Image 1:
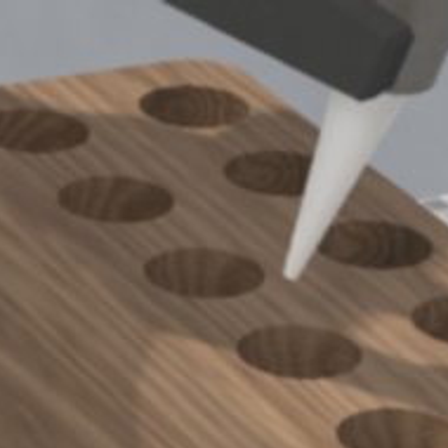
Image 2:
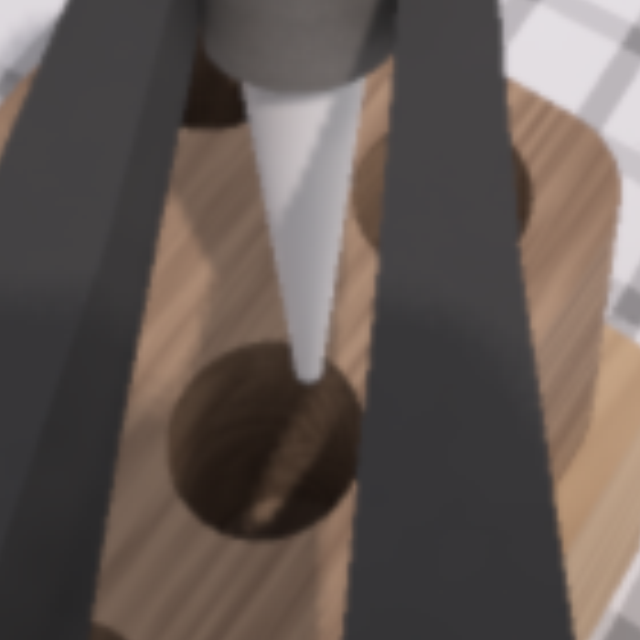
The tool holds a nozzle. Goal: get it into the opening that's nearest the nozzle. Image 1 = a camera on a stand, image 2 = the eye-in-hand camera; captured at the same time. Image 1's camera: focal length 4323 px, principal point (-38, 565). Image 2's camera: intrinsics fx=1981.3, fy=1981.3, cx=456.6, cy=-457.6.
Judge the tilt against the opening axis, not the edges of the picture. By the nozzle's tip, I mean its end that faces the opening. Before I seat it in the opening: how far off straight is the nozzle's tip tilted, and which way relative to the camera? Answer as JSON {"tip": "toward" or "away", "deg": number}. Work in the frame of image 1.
{"tip": "away", "deg": 8}
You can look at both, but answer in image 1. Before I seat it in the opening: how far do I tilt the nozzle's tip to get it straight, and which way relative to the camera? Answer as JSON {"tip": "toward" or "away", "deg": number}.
{"tip": "toward", "deg": 8}
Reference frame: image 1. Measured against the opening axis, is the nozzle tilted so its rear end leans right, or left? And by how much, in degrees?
16 degrees right
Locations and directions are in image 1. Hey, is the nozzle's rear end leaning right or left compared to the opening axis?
Right
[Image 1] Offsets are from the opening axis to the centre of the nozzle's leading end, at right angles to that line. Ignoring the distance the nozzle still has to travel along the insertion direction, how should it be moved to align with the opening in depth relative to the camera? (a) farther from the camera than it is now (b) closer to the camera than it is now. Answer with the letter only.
a
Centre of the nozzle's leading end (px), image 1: (290, 275)
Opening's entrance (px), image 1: (299, 351)
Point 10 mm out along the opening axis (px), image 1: (304, 289)
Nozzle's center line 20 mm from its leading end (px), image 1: (338, 161)
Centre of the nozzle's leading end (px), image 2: (308, 371)
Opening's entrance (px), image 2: (266, 437)
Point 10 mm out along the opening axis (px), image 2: (260, 388)
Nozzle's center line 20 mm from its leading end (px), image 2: (305, 193)
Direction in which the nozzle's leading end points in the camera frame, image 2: [-0.02, 0.91, 0.42]
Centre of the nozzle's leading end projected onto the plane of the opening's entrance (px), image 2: (314, 440)
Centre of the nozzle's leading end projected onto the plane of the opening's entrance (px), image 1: (283, 362)
